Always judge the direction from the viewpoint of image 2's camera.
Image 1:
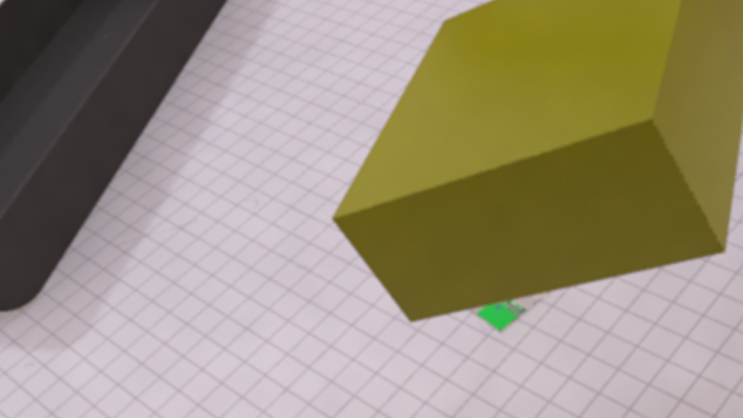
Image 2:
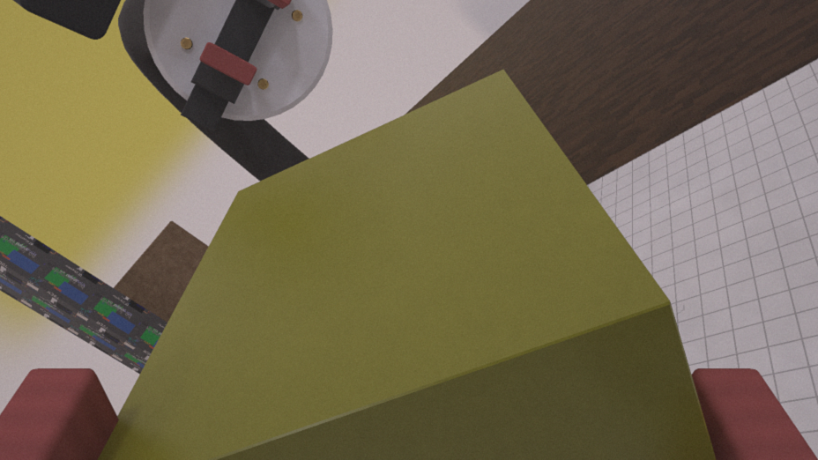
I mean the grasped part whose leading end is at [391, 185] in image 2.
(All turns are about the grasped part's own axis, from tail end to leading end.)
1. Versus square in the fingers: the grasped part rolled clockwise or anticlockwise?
Anticlockwise
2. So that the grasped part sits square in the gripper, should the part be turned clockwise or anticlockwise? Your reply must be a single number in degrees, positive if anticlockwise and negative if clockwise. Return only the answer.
-26
